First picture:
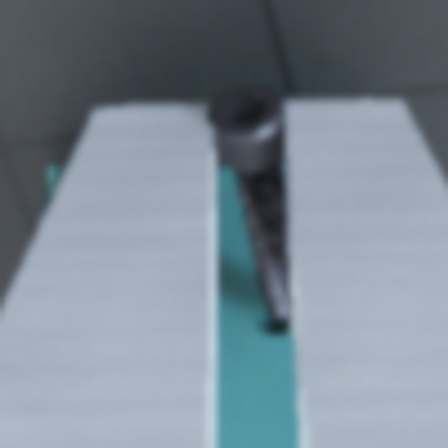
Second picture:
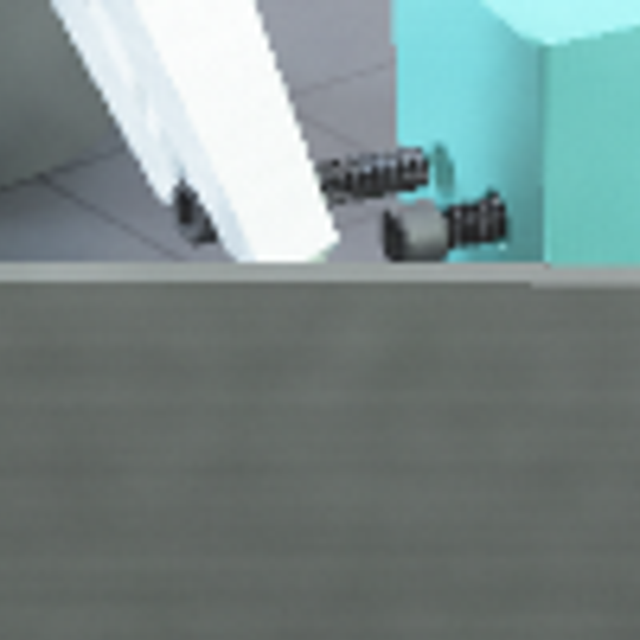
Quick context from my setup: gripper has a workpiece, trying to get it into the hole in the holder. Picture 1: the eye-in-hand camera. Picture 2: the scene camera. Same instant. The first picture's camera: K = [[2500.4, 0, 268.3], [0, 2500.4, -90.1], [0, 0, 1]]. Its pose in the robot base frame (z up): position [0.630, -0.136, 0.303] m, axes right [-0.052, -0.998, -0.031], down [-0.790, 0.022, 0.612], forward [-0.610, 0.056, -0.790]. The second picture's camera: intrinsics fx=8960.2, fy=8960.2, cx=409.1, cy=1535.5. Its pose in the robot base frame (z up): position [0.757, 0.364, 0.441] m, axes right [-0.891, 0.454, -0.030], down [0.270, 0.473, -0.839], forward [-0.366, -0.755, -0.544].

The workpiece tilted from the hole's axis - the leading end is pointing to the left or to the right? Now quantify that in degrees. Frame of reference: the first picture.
Right, 7°

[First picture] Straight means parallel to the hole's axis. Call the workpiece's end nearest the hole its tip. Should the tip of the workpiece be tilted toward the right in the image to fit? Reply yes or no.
no

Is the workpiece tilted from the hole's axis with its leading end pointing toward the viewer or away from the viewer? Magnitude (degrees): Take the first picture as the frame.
Away, 5°

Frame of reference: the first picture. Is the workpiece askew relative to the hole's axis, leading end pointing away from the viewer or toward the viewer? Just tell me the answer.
Away

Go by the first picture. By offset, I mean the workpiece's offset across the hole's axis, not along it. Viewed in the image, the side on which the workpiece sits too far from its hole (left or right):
Right

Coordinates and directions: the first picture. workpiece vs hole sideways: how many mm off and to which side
0.6 mm, right
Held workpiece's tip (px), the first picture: (287, 301)
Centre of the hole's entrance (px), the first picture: (277, 311)
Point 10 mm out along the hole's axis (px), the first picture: (275, 198)
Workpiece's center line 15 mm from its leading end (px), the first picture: (252, 144)
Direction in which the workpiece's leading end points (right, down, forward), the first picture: [0.14, 0.73, 0.67]
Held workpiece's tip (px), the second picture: (419, 167)
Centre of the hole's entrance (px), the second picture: (443, 172)
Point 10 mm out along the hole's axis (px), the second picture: (306, 202)
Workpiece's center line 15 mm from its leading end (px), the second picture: (226, 203)
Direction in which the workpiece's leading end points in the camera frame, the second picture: [0.85, -0.23, 0.48]
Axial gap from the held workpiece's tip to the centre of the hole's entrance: 0.14 cm
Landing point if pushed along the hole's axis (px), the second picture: (438, 162)
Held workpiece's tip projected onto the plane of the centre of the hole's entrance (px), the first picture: (287, 317)

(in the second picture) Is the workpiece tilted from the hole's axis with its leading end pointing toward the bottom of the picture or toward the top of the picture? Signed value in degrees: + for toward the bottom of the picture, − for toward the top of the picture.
2
